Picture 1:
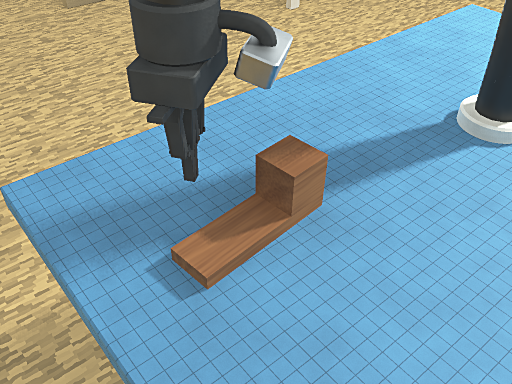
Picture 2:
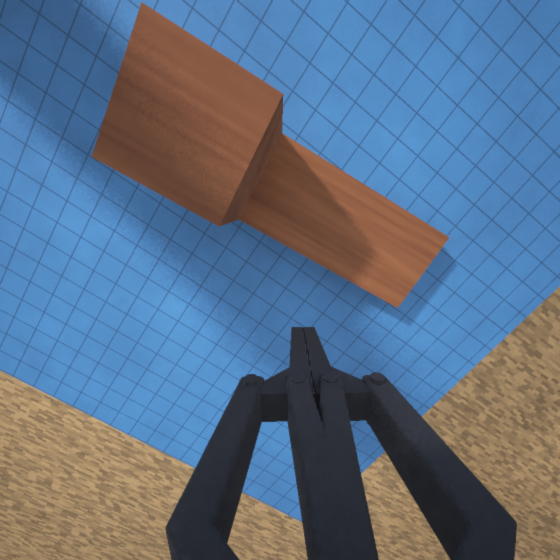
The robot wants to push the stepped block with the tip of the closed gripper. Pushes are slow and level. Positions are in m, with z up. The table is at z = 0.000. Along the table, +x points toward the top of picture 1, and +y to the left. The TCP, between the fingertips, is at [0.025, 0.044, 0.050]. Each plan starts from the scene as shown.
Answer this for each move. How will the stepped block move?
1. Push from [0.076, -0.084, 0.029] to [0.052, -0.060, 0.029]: It slides along with almost no turn.
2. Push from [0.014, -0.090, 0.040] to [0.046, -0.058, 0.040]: It slides, and turns counterclockwise by about 20° (seen from above).
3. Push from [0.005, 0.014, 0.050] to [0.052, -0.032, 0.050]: It slides, and turns clockwise by about 15° (seen from above).
